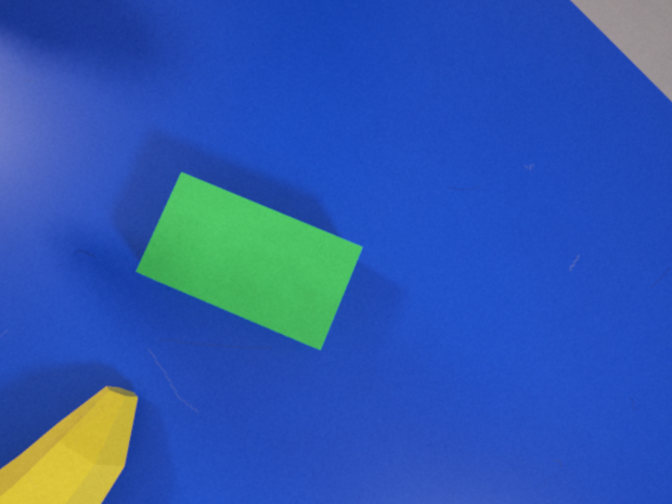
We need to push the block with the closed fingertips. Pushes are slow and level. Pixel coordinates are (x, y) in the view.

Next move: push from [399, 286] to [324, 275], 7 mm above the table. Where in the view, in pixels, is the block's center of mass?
[251, 264]

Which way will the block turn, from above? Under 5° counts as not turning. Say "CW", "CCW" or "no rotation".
no rotation
